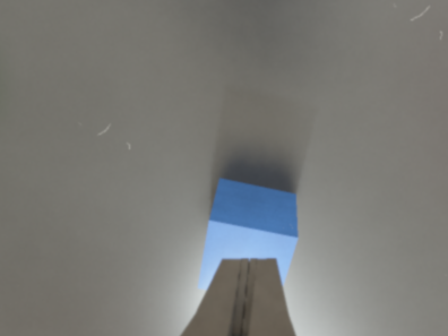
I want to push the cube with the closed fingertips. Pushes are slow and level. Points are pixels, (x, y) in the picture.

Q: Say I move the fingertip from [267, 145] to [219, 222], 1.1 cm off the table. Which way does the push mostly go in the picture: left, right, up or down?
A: down

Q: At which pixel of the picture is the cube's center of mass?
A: [248, 239]

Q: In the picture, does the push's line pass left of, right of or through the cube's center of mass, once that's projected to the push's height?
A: Left of it

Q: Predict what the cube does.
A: It slides, and turns counterclockwise by about 30° (seen from above).
